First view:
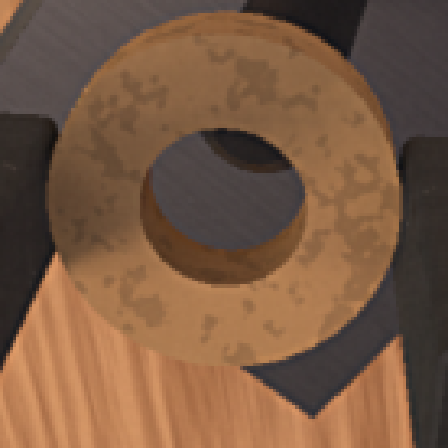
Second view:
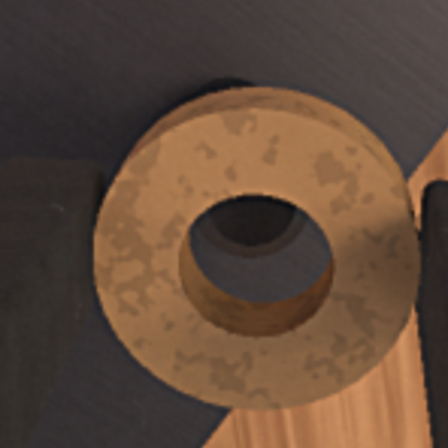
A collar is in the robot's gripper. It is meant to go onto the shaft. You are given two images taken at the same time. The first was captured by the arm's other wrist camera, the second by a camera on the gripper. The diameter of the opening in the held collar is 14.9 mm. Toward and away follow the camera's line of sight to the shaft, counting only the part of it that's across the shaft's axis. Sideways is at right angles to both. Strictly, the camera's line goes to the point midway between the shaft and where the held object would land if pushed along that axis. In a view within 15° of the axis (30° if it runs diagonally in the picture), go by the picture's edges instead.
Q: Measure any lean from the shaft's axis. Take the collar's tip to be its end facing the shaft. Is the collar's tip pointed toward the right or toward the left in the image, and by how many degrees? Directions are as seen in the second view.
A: Toward the right, 8°
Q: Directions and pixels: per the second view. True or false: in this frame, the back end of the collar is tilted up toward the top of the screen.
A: False
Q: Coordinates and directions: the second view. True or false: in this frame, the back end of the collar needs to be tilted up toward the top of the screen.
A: True
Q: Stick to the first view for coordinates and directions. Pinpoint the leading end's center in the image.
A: (229, 176)
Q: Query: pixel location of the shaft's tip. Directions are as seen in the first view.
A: (256, 120)
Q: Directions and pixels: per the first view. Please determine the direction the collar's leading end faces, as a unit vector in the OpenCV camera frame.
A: [0.04, -0.39, 0.92]
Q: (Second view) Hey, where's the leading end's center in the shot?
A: (261, 236)
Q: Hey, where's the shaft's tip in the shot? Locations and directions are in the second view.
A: (252, 203)
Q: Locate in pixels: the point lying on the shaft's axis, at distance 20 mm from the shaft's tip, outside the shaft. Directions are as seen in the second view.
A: (266, 252)
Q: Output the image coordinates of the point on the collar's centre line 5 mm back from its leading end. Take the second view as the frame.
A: (258, 254)
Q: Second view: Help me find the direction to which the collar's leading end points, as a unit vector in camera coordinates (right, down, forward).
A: [0.04, -0.39, 0.92]
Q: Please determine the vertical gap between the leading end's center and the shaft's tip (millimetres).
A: 13.4 mm
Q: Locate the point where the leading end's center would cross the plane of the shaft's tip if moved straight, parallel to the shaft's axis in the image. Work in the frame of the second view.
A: (252, 205)
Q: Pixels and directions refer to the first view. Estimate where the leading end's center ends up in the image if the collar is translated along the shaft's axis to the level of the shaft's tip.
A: (255, 119)
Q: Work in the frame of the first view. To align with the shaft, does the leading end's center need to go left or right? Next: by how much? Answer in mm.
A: right, 0.1 mm
